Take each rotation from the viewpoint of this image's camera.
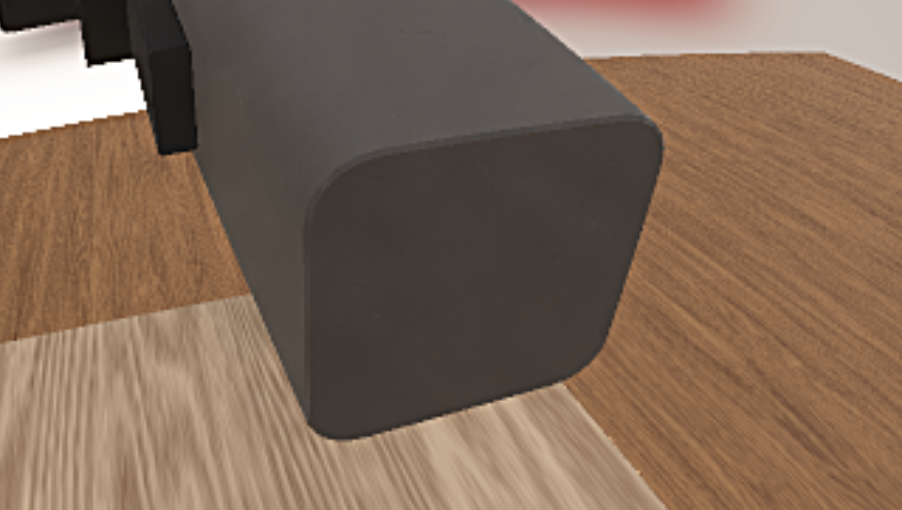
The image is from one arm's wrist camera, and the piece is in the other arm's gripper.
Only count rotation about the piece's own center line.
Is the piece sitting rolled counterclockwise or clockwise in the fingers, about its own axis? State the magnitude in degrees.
0.0°
